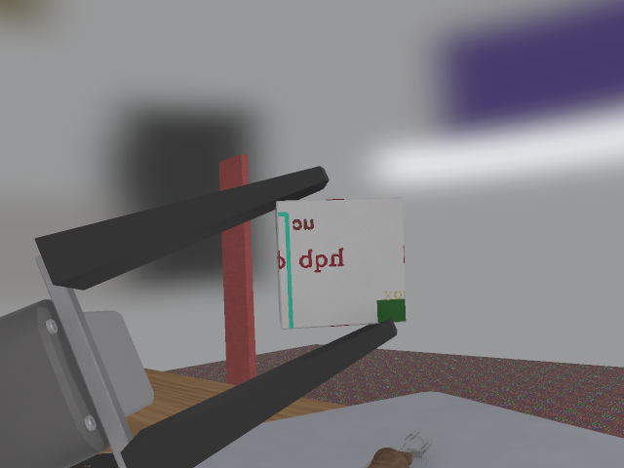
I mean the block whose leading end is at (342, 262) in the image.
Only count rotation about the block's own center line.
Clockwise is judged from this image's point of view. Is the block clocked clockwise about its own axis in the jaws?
yes
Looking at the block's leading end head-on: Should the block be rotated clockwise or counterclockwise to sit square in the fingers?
counterclockwise
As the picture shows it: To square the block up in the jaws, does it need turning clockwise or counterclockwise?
counterclockwise
